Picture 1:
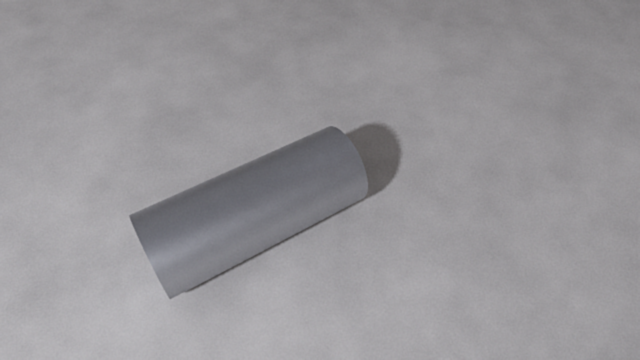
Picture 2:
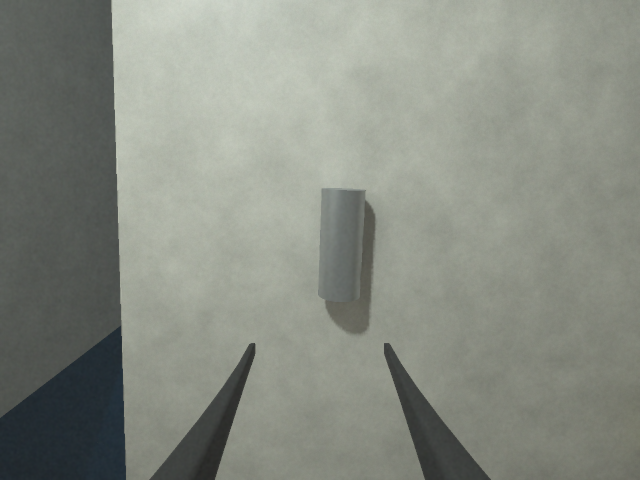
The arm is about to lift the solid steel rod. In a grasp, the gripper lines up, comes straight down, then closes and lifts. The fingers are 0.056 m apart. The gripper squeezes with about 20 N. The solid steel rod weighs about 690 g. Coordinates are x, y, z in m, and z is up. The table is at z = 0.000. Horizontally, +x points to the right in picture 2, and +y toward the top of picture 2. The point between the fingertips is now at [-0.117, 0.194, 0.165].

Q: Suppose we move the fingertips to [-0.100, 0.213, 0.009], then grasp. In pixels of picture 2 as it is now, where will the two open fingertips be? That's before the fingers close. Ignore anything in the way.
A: [307, 239] and [373, 239]

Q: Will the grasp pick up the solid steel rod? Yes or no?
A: Yes

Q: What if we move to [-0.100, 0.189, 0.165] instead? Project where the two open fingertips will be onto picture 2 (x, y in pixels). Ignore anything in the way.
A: [295, 358] and [422, 358]

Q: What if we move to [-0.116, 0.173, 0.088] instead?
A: [278, 320] and [364, 320]

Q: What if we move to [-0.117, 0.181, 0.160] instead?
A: [258, 369] and [381, 369]

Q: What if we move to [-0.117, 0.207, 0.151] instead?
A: [259, 307] and [379, 306]
